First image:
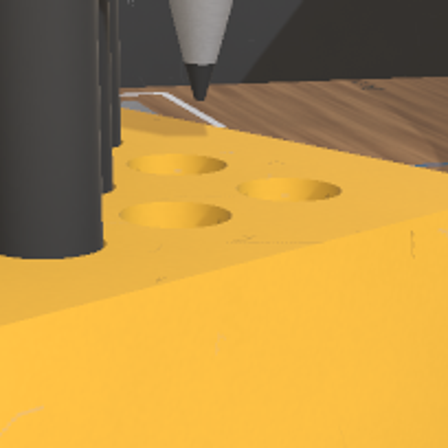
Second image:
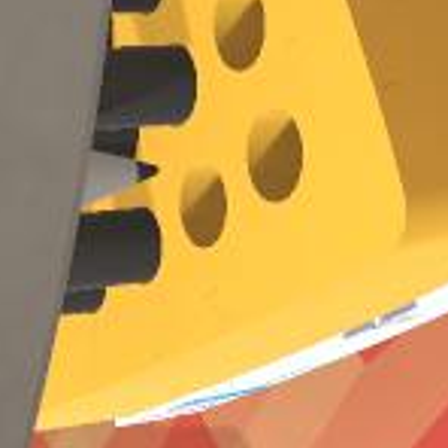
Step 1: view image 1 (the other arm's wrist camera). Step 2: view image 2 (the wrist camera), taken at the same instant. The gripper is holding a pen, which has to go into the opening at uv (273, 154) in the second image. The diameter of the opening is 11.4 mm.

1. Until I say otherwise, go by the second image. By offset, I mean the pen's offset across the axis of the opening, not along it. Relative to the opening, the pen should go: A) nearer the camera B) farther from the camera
A
